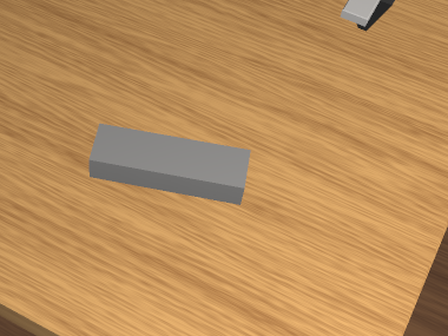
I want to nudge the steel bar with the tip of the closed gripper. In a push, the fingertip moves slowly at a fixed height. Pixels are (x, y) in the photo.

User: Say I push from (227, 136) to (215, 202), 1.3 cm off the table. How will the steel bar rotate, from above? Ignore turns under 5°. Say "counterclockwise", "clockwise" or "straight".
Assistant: clockwise
